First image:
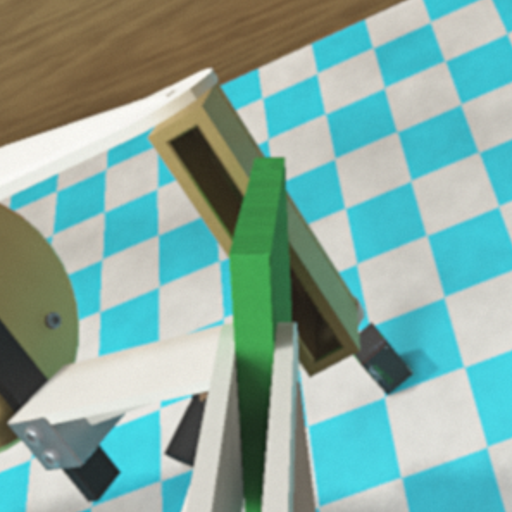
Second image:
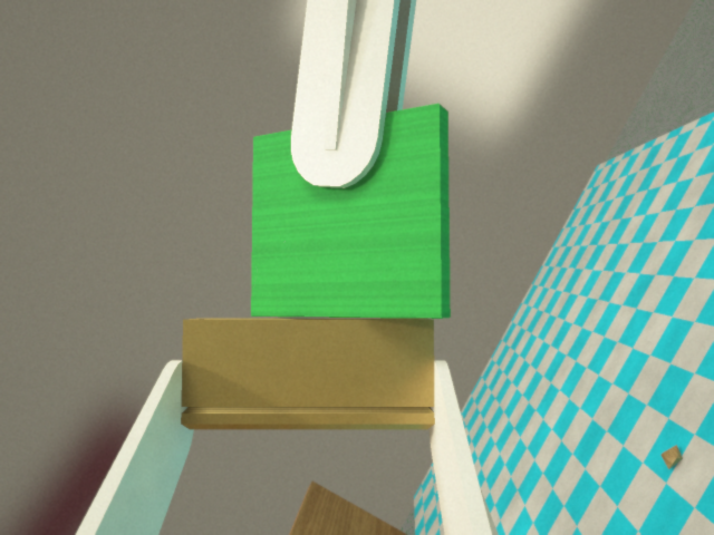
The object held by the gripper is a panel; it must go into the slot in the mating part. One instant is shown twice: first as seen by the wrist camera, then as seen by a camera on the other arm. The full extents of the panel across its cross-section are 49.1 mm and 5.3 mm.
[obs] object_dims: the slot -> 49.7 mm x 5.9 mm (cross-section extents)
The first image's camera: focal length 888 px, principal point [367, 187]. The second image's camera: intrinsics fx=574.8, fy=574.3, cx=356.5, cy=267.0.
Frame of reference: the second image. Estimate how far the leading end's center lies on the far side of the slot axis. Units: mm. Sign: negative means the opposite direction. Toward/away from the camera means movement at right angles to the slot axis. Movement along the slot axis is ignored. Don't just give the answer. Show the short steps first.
The second image: leading end at [343, 317], slot at [310, 318]
The first image: leading end at [275, 285], slot at [258, 249]
Let g be the gap along the axis, d the offset away from the second image's camera, and s the offset to the right in the second image
s ≈ 7.5 mm
In the second image it looks 0.4 mm out along the axis: 1.0 g + 0.02 d = 0.4
In the first image it looks 4.3 mm across the axis (right is positive): 0.71 d + 0.7 s = 4.3
Solving: g = 0.4 mm, d = -1.3 mm
=> -1.3

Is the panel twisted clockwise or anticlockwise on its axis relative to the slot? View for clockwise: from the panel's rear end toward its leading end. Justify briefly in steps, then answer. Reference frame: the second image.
Across its leading end, its midline runs from [257, 316] to [446, 318]
Matched to the slot, that would run from [235, 317] to [451, 317]
So it's rolled about 29° clockwise
=> clockwise

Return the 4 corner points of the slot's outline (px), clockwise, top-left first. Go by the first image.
[168, 142], [197, 126], [341, 347], [314, 361]

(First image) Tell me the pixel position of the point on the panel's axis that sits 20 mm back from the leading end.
[269, 336]

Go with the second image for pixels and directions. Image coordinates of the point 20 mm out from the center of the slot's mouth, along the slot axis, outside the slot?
[310, 232]

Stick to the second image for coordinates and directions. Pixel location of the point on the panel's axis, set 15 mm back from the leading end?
[343, 251]

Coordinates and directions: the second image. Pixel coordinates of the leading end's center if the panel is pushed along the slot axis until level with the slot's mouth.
[343, 319]

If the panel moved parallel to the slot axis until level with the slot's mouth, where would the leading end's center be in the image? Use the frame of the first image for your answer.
[276, 284]
